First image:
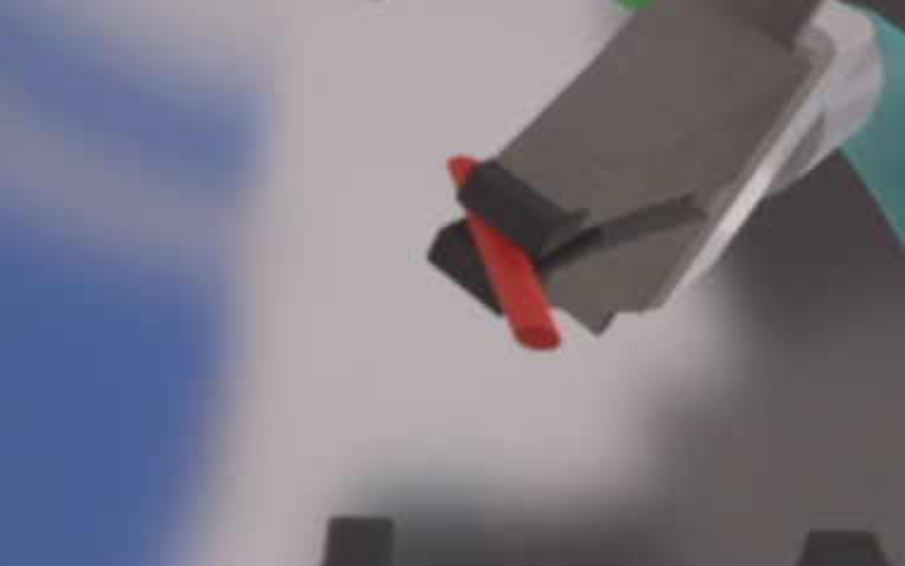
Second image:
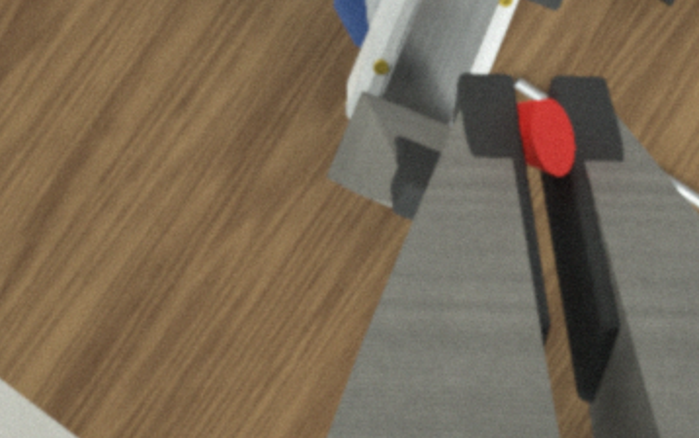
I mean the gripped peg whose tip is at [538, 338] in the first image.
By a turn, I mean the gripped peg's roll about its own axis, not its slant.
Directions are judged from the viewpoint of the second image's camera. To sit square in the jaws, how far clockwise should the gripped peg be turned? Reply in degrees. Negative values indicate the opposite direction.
10
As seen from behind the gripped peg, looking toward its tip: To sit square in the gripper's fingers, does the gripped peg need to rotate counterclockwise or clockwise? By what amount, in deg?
Clockwise, 10°
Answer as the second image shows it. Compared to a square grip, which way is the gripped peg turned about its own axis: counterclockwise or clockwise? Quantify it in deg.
Counterclockwise, 10°
